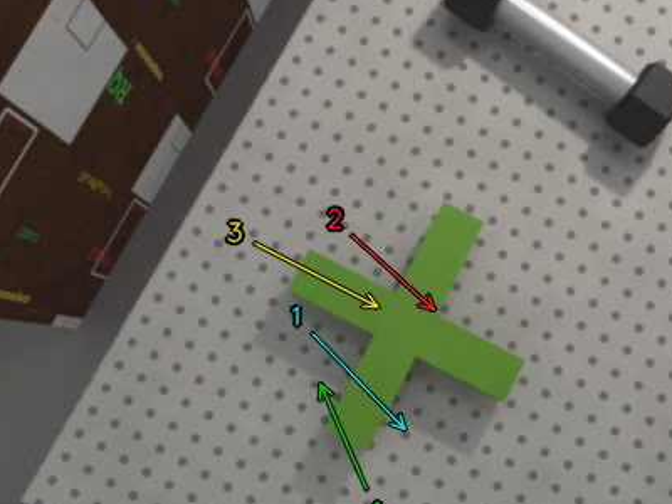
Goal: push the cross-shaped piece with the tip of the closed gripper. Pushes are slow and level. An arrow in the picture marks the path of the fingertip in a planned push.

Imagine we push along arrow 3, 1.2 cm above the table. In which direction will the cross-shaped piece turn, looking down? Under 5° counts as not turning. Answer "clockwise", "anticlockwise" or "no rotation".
no rotation
